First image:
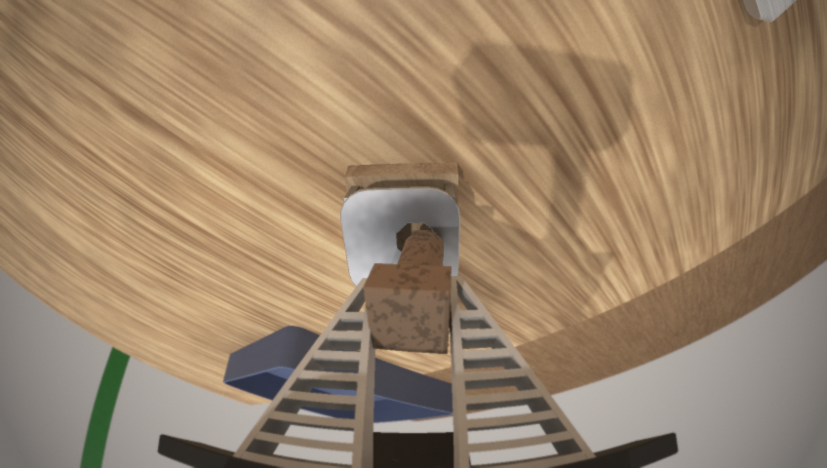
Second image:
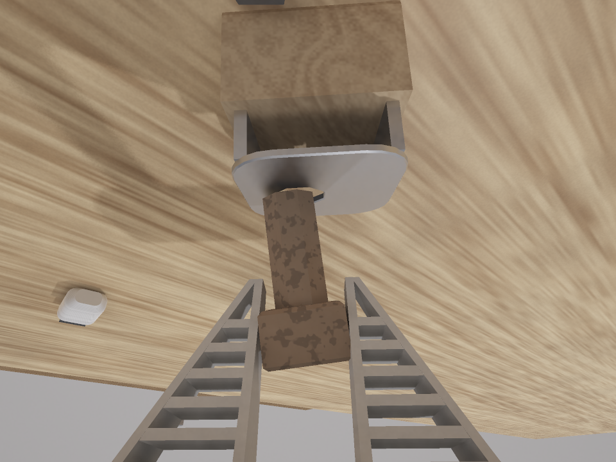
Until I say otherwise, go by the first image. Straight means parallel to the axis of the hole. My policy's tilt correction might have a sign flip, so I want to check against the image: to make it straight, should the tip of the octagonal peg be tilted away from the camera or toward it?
The tip should be tilted toward the camera.
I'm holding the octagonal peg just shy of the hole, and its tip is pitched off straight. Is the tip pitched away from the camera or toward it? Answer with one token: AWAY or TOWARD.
AWAY
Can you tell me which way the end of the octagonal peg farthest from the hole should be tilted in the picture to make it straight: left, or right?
Right
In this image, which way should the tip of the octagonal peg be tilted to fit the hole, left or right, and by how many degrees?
Left, 5 degrees
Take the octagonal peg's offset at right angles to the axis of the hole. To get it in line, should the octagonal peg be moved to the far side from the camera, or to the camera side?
To the camera side, 2 mm.
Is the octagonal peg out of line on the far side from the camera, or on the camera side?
On the far side from the camera, 2 mm.
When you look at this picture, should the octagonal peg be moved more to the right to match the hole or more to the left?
left
